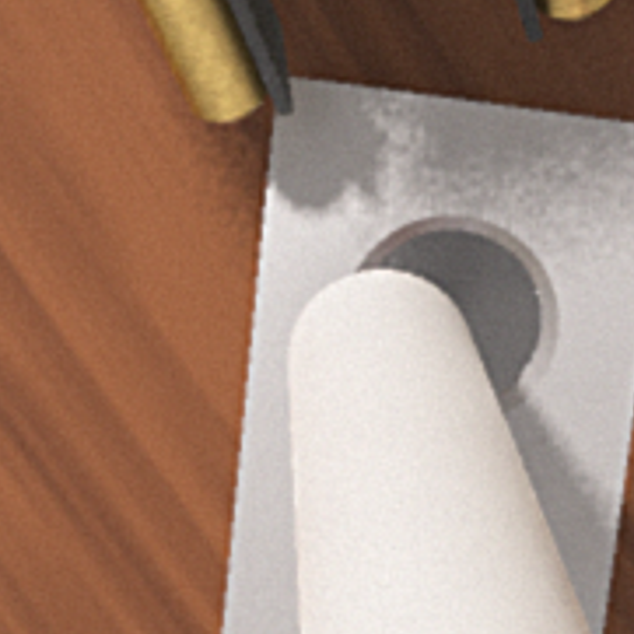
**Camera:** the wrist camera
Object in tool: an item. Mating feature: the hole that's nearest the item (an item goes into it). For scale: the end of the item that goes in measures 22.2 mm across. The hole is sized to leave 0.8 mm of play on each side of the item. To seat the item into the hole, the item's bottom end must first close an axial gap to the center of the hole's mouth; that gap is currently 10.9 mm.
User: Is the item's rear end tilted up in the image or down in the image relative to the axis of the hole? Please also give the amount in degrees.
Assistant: down, 9°
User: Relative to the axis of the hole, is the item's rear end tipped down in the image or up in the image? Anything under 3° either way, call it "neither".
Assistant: down
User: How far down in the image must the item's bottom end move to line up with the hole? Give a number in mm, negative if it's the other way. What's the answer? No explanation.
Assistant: -2
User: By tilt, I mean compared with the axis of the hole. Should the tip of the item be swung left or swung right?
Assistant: It should be swung right.
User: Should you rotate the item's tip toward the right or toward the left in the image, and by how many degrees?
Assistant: Toward the right, 6°
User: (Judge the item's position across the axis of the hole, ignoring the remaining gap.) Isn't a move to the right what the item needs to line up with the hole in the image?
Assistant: Yes
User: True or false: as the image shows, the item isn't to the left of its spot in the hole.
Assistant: False
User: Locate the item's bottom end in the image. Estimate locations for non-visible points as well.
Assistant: [380, 355]
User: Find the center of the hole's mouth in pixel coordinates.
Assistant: [451, 322]
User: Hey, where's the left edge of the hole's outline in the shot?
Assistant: [359, 323]
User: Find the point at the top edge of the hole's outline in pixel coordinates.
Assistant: [450, 230]
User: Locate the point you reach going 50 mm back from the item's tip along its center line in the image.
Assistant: [417, 523]
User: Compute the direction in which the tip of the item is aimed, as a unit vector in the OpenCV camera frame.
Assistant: [-0.18, -0.33, 0.93]
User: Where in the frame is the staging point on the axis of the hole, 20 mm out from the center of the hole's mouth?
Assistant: [451, 346]
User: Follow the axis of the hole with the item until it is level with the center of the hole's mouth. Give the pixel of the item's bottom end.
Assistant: [384, 342]
